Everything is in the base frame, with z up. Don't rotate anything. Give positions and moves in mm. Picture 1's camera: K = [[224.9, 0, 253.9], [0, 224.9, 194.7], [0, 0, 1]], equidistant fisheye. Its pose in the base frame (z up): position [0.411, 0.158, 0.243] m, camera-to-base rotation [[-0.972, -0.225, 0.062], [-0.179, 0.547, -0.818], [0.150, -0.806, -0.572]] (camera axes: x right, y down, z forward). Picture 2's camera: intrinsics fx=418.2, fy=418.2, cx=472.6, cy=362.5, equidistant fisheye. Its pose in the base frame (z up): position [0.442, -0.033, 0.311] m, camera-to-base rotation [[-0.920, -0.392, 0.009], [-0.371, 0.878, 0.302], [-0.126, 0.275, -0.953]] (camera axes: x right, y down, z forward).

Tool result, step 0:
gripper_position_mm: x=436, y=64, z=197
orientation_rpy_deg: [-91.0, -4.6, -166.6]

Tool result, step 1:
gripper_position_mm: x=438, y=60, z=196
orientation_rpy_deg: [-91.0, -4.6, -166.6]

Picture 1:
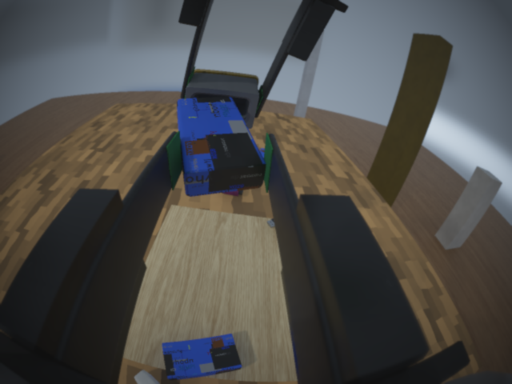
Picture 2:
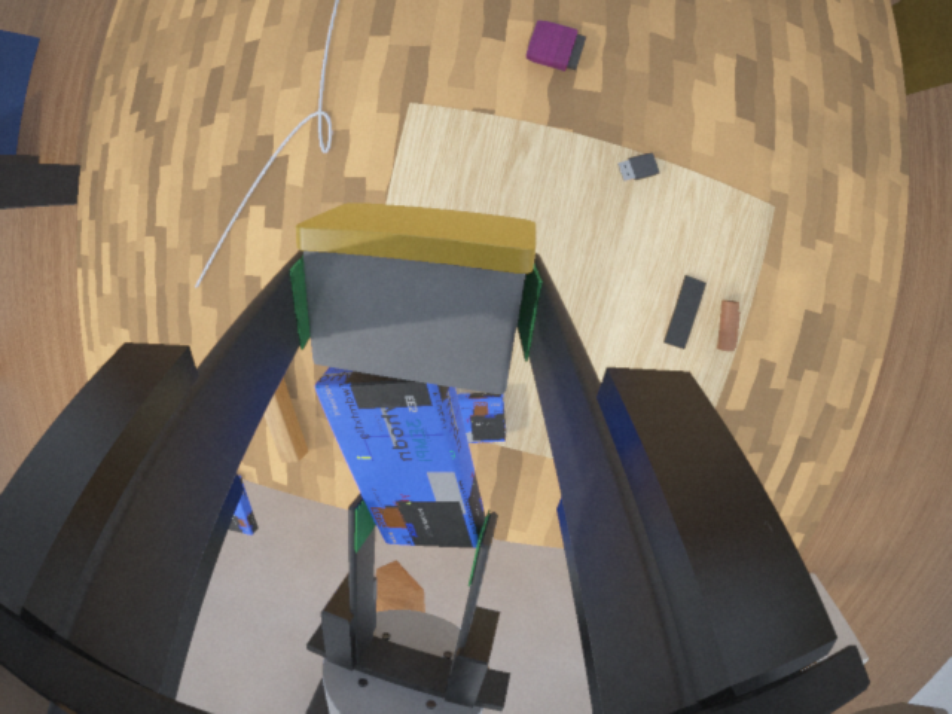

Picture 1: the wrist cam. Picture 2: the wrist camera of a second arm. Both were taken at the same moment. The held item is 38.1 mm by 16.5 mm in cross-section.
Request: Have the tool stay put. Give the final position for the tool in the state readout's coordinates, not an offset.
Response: x=438, y=60, z=196
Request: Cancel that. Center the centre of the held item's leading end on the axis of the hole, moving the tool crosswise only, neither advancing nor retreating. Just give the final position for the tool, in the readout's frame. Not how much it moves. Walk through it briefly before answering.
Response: Now at x=438, y=60, z=196
Move by x=-10, y=-3, z=-3
x: 438 - 10 = 428
y: 60 - 3 = 57
z: 196 - 3 = 193
=> x=428, y=57, z=193
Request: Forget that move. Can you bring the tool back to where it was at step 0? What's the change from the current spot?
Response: x=-2, y=4, z=1
